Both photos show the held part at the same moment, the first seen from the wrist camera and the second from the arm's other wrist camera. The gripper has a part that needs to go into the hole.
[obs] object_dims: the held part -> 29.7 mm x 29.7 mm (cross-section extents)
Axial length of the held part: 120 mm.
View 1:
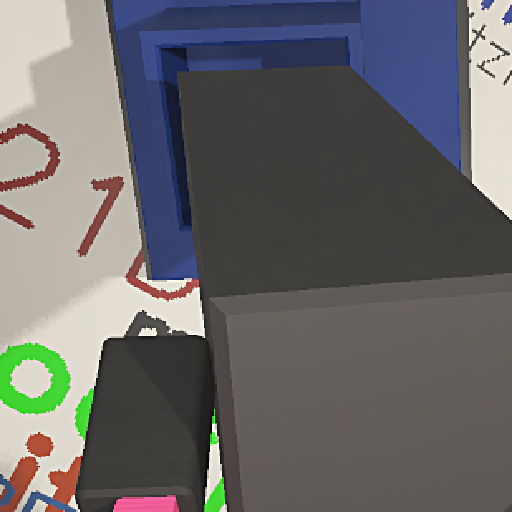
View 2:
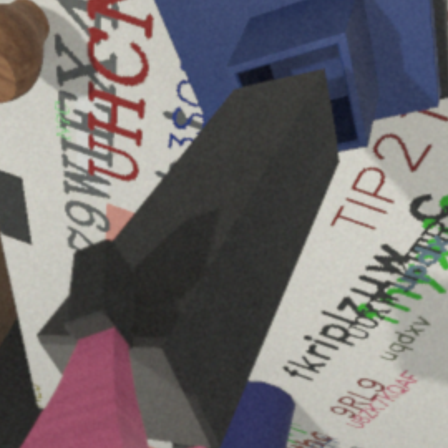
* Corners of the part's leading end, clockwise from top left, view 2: (239, 90), (322, 71), (336, 157), (259, 168)
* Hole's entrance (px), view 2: (298, 108)
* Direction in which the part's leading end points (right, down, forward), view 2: [0.38, -0.70, 0.61]
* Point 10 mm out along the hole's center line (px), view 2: (292, 125)
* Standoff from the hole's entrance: 13.0 mm

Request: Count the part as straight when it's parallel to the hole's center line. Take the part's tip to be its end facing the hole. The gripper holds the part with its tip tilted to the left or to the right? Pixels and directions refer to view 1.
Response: The tip is tilted to the left.

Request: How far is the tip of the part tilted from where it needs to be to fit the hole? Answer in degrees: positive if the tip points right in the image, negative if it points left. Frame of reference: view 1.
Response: -9°

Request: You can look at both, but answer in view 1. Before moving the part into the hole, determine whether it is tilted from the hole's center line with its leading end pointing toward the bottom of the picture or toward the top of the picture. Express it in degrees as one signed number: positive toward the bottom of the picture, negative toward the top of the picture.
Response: 1

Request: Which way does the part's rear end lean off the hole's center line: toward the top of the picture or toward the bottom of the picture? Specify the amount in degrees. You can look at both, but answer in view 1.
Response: Up, 1°

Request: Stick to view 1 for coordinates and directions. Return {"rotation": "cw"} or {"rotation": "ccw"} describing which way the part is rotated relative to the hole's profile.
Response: {"rotation": "cw"}
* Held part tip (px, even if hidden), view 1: (269, 152)

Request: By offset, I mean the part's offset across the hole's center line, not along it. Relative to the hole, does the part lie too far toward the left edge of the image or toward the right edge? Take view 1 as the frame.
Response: It lies too far toward the right edge.
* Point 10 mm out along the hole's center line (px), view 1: (256, 149)
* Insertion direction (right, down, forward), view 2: [0.30, -0.81, 0.51]
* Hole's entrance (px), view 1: (261, 137)
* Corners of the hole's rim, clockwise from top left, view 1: (158, 48), (344, 41), (356, 219), (182, 227)
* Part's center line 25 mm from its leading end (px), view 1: (284, 186)
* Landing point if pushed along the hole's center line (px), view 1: (274, 136)
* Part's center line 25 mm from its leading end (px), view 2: (266, 160)
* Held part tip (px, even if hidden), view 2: (288, 124)
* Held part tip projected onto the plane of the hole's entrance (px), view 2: (296, 101)

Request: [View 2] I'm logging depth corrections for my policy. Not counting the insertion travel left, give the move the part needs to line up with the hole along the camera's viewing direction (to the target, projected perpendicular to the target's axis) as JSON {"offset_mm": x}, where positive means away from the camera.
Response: {"offset_mm": 2.1}

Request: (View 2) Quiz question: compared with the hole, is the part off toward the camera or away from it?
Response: Toward it
